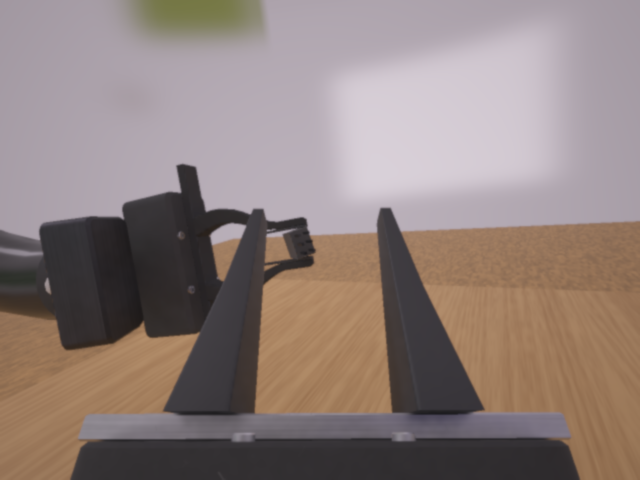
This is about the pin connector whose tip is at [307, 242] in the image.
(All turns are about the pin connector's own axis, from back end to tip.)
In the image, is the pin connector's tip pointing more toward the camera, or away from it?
toward
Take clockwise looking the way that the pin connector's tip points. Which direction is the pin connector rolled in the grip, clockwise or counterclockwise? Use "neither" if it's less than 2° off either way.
clockwise
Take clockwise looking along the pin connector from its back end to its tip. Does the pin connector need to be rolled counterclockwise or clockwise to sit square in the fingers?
counterclockwise
